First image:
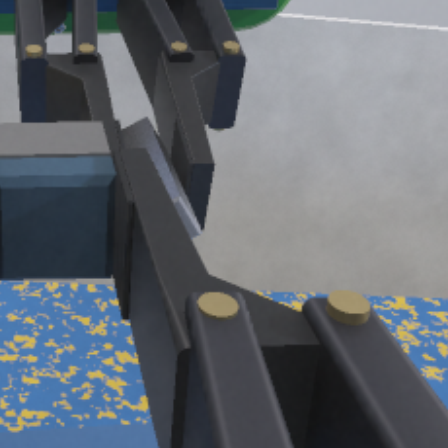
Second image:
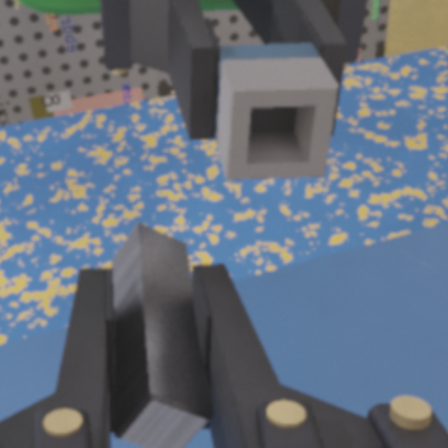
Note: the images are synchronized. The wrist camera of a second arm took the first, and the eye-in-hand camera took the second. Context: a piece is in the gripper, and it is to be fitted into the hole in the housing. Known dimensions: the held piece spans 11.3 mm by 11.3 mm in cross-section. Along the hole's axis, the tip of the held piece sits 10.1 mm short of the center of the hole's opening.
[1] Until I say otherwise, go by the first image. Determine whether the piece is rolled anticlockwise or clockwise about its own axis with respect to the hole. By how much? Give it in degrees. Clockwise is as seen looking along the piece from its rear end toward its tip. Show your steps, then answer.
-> Across its tip, its midline runs from [149, 237] to [189, 217]
Matched to the hole, that would run from [147, 227] to [191, 227]
So it's rolled about 30° clockwise
=> clockwise, 30 deg
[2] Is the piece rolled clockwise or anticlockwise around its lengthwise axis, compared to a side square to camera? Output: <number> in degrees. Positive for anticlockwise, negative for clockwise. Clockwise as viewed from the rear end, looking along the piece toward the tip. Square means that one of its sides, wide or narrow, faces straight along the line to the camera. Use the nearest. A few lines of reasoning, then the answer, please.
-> Across its tip, its midline runs from [149, 237] to [189, 217]
Square to the camera, that would run from [148, 234] to [190, 220]
So it's rolled about 10° clockwise
=> -10
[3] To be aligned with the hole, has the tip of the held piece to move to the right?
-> no
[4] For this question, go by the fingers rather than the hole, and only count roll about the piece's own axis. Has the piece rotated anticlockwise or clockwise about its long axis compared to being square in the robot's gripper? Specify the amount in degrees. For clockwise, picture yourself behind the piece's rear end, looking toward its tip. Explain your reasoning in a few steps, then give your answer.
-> Across its tip, its midline runs from [149, 237] to [189, 217]
Square in the fingers, that would run from [147, 227] to [191, 227]
So it's rolled about 30° clockwise
=> clockwise, 30 deg
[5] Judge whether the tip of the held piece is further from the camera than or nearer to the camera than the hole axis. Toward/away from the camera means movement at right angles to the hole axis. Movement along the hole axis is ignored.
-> further
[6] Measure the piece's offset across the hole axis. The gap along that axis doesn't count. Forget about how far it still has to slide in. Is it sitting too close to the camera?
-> No
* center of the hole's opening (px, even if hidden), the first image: [48, 169]
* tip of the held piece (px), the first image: [169, 227]
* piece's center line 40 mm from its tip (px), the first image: [141, 149]
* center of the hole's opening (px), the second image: [280, 135]
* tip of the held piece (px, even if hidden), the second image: [148, 250]
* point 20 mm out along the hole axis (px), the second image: [303, 188]
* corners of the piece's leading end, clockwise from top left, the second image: [139, 223], [181, 242], [156, 275], [115, 258]
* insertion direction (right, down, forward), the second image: [-0.03, -0.56, 0.83]
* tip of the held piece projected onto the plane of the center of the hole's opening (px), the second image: [145, 222]
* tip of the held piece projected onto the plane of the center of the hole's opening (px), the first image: [178, 252]
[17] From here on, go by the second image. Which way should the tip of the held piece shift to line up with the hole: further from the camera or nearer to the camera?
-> nearer
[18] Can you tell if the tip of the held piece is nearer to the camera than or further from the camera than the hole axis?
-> further
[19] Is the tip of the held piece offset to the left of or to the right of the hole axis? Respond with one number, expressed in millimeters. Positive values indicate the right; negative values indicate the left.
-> -31.4
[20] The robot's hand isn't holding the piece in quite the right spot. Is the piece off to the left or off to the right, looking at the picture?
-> It's off to the left.
